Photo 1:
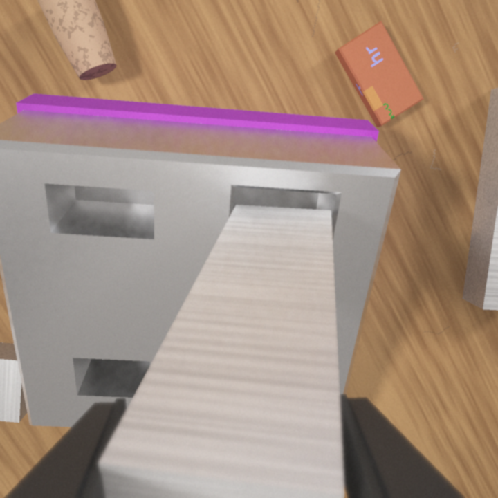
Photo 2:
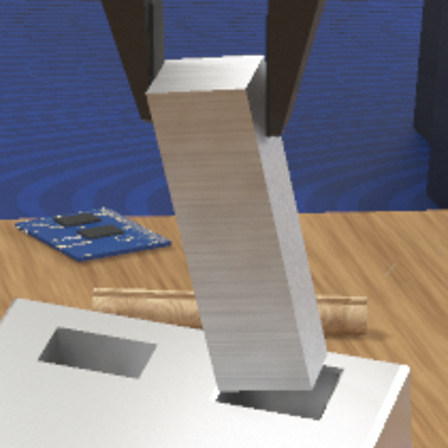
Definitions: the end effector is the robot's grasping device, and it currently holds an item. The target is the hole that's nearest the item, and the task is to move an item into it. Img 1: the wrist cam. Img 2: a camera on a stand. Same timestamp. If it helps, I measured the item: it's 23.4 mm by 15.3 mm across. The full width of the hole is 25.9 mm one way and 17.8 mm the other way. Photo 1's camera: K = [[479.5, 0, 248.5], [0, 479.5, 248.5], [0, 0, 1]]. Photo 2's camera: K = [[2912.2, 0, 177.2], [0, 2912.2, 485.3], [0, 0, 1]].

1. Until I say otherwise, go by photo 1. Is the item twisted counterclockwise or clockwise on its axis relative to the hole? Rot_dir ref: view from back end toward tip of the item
counterclockwise
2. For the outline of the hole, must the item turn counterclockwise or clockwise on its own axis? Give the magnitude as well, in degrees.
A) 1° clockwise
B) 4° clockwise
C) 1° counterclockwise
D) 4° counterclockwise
B
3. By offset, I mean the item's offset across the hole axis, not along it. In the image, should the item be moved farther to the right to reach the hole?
Yes
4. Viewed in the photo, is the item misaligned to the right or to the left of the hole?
Left
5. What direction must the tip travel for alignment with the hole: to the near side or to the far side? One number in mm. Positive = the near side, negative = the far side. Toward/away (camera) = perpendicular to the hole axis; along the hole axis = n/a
1.0
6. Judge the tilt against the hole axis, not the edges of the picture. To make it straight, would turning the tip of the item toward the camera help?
Yes
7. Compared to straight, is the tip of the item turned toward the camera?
No
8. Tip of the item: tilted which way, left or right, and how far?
8° to the right
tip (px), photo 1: (281, 236)
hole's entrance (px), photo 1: (282, 224)
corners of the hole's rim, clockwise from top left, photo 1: (234, 188), (337, 195), (326, 257), (230, 251)
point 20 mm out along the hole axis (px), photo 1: (290, 263)
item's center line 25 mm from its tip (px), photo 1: (272, 281)
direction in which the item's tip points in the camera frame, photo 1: [0.14, -0.39, 0.91]
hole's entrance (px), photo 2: (277, 384)
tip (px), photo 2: (273, 372)
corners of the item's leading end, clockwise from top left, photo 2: (235, 355), (327, 353), (311, 390), (218, 391)
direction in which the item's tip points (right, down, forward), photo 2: [0.21, 0.81, 0.56]
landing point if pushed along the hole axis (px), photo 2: (274, 387)
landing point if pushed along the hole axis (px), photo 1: (280, 228)
